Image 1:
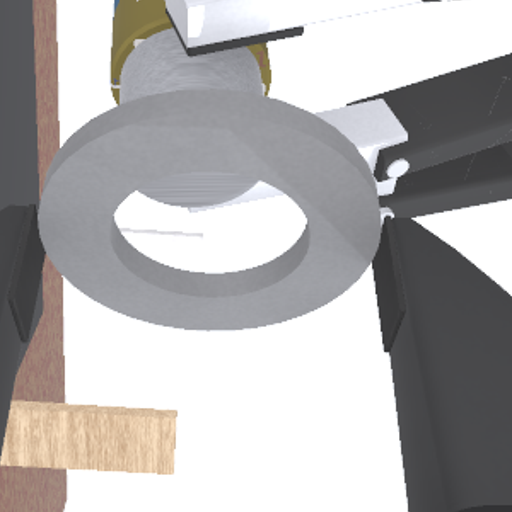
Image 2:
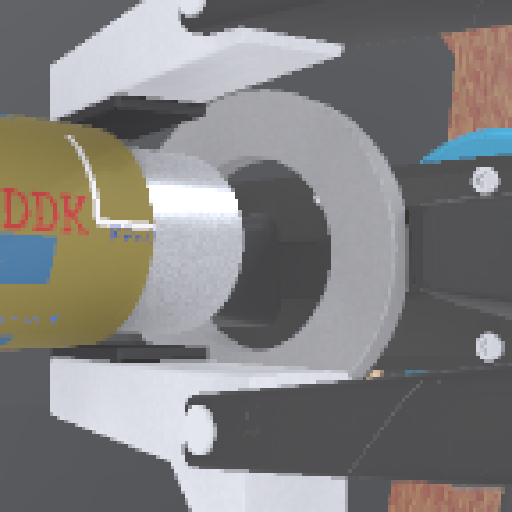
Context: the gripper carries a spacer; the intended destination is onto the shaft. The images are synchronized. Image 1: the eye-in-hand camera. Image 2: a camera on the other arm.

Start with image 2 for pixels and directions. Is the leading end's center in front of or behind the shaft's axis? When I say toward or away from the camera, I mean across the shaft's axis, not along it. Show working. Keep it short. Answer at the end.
Image 2: leading end at (247, 254), shaft at (175, 243)
Image 1: leading end at (210, 215), shaft at (194, 156)
Let g be the gap along the axis, d the offset away from image 2's camera, and s the offset downward in image 2
s ≈ 0.8 mm
In image 2 it looks 10.6 mm out along the axis: 0.69 g - 0.72 d = 10.6
In image 1 it looks 2.0 mm across the axis (right is positive): -1.0 d - 0.07 s = 2.0
Solving: g = 13.2 mm, d = -2.1 mm
Final answer: in front

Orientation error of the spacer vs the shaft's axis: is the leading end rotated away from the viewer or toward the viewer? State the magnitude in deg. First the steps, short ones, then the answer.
Leading end at (247, 254)
10 mm back along its center line: (285, 256)
If it were straight, that would be at (288, 256)
The difference has a component of 3.6 px away from the viewer
At about 5.16 px/mm, that's 3.6 / 5.16 = 0.7 mm
Its back end leans asin(0.7 / 10) = 4° that way, so its leading end points toward the viewer
Final answer: toward, 4 degrees
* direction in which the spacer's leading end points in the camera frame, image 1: [0.01, -0.77, 0.64]
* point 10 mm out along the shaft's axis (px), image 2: (223, 246)
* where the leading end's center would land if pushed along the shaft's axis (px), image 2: (186, 249)
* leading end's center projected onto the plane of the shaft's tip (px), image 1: (207, 152)
